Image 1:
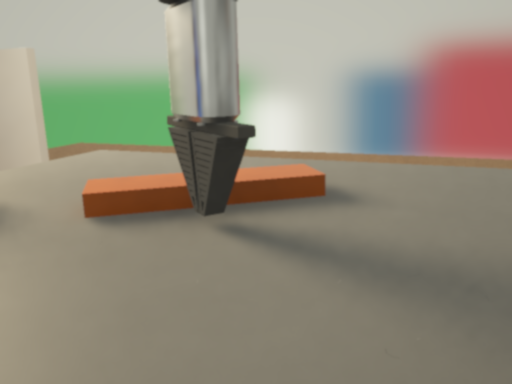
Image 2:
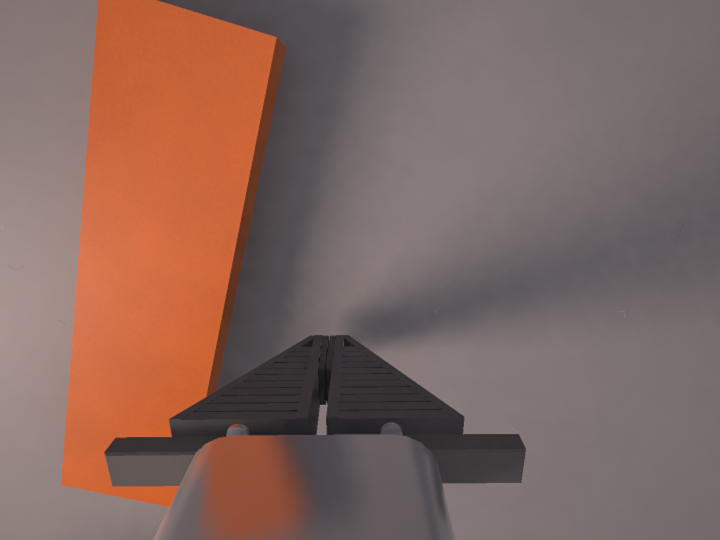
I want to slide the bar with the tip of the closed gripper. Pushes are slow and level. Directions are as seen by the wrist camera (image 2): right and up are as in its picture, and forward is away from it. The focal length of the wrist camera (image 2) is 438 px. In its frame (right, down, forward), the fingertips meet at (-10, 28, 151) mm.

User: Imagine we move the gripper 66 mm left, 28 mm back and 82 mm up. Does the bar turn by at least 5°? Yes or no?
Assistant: Yes

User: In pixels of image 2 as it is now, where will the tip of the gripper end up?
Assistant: (85, 78)
